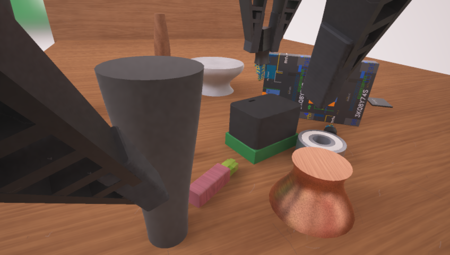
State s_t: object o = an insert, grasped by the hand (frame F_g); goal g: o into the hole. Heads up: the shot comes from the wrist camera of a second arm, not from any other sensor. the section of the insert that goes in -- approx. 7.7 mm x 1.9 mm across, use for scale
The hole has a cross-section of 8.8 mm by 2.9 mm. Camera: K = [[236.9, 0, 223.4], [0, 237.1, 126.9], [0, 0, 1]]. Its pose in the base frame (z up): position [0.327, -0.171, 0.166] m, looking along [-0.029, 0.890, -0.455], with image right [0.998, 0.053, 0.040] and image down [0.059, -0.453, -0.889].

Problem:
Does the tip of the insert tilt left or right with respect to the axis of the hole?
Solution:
Right
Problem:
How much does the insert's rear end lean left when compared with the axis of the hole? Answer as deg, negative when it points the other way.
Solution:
3
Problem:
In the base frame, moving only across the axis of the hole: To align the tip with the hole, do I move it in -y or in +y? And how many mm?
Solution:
Unclear from this view: probably between 9 mm -y and 4 mm +y. A closer look or another angle would help.
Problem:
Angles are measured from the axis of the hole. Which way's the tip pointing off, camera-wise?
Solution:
Away from the camera.
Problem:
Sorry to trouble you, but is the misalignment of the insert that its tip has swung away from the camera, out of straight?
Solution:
Yes
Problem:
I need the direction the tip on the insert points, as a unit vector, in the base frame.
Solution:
[0.07, 0.10, -0.99]
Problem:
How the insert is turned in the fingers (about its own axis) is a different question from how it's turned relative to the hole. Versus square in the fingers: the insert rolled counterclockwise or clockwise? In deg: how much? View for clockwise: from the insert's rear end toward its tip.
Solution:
Unclear from this view: somewhere between 29° clockwise and 31° counterclockwise. A closer look or another angle would help.
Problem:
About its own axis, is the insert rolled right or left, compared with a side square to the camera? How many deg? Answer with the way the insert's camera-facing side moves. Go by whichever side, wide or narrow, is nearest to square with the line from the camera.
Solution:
Unclear from this view: somewhere between 46° left and 15° right. A closer look or another angle would help.
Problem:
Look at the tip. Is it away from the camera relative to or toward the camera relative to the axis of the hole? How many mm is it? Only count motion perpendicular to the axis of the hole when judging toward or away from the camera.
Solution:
Unclear from this view: probably between 8 mm toward and 5 mm away. A closer look or another angle would help.
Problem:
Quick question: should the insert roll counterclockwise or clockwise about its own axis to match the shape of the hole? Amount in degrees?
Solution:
Can't tell exactly from this view: somewhere between 60° clockwise and 0°. A closer look or another angle would help.
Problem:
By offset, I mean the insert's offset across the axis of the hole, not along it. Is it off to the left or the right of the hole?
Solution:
right
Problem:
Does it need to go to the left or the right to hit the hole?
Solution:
left
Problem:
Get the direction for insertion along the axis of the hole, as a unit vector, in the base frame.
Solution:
[0.00, 0.00, -1.00]
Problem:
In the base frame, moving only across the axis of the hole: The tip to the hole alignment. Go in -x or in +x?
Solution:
-x
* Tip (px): (260, 79)
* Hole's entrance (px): (252, 100)
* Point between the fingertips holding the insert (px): (260, 50)
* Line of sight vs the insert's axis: 69°
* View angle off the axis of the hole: 70°
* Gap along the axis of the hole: 22 mm
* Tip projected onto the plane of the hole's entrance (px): (258, 100)
